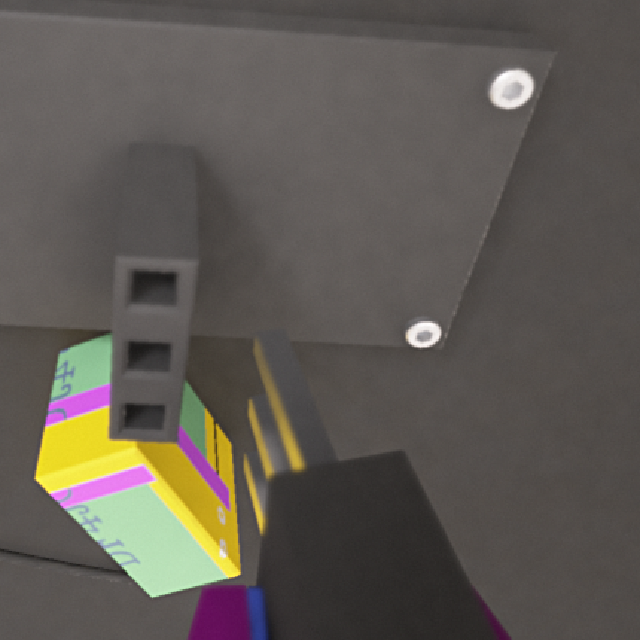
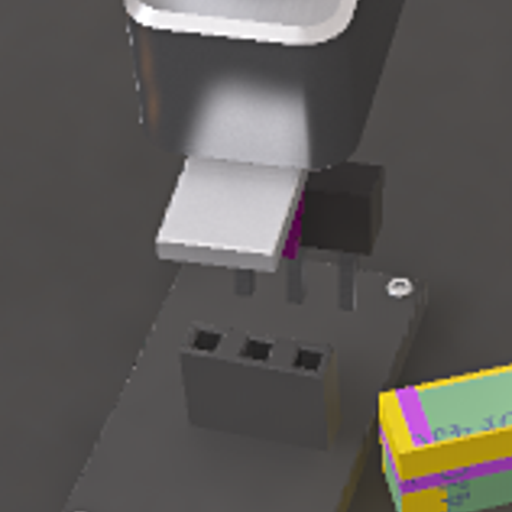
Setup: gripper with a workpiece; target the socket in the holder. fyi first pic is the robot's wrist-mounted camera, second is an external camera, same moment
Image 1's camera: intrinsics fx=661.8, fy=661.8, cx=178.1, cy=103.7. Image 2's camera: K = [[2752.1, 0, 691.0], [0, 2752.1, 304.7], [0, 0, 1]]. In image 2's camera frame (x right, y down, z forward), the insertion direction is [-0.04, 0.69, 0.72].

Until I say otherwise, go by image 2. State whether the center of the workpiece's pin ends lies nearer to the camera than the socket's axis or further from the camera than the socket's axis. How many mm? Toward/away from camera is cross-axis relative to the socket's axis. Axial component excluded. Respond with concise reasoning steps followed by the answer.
Image 2: leading end at [296, 299], socket at [257, 348]
Image 1: leading end at [262, 403], socket at [149, 361]
Let g be the gap along the axis, d the offset away from image 2's camera, and s the offset to the right in image 2
s ≈ 9.9 mm
In image 2 it looks 10.3 mm out along the axis: 0.68 g + 0.73 d - 0.01 s = 10.3
In image 1 it looks 4.7 mm out along the axis: 0.77 g - 0.23 d + 0.6 s = 4.7
Solving: g = 2.1 mm, d = 12.3 mm
So: further, 12.3 mm

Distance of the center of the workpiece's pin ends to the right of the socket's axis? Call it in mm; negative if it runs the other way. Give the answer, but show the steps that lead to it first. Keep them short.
Leading end at [296, 299], socket at [257, 348]
Gap along the axis ≈ 2.0 mm
Pushed straight in, it lands at [296, 305]
Its miss has a component of 43.6 px to the right
Scale that way ≈ 4.42 px/mm
Offset = 43.6 / 4.42 = 9.9 mm
So: 9.9

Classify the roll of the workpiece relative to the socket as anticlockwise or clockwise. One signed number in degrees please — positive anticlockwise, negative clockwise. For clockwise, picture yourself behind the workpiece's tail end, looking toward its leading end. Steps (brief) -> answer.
Across its leading end, its midline runs from [237, 290] to [355, 307]
Matched to the socket, that would run from [238, 288] to [354, 309]
So it's rolled about 4° anticlockwise
So: 4

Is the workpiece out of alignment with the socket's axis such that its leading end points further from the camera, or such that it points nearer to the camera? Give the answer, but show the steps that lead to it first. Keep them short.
Leading end at [296, 299]
10 mm back along its center line: [296, 263]
If it were straight, that would be at [293, 268]
The difference has a component of 5.1 px further from the camera
At about 3.12 px/mm, that's 5.1 / 3.12 = 1.6 mm
Its tail end leans asin(1.6 / 10) = 9° that way, so its leading end points nearer to the camera
So: nearer

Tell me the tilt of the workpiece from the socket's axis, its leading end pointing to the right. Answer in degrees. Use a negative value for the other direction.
-4
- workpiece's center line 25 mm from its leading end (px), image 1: [335, 626]
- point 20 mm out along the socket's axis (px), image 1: [141, 521]
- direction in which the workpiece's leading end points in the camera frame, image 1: [-0.18, -0.49, 0.85]
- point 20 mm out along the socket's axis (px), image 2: [250, 287]
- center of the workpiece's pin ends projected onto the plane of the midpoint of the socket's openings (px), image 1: [260, 390]
